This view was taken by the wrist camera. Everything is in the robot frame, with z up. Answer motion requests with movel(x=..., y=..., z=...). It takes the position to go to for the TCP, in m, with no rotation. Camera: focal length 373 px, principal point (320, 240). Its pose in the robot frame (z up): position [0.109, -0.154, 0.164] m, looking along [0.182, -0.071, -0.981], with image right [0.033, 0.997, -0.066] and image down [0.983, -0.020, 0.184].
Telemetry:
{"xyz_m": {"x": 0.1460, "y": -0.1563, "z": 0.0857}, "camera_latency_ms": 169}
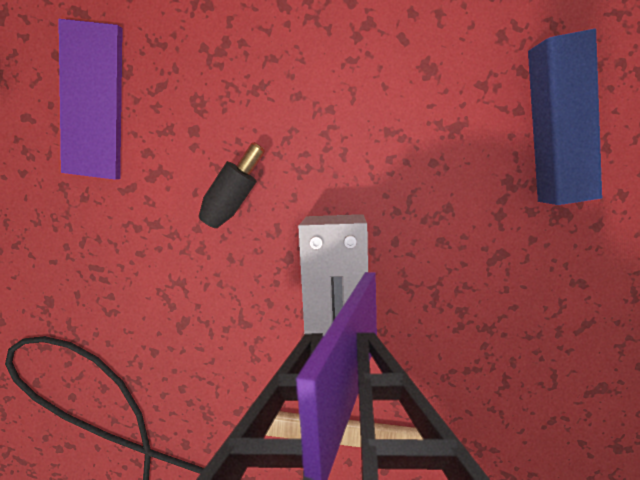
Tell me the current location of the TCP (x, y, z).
{"x": 0.1460, "y": -0.1563, "z": 0.0857}
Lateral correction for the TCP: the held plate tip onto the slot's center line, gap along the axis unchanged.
movel(x=0.1511, y=-0.1663, z=0.0857)
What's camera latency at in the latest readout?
169 ms
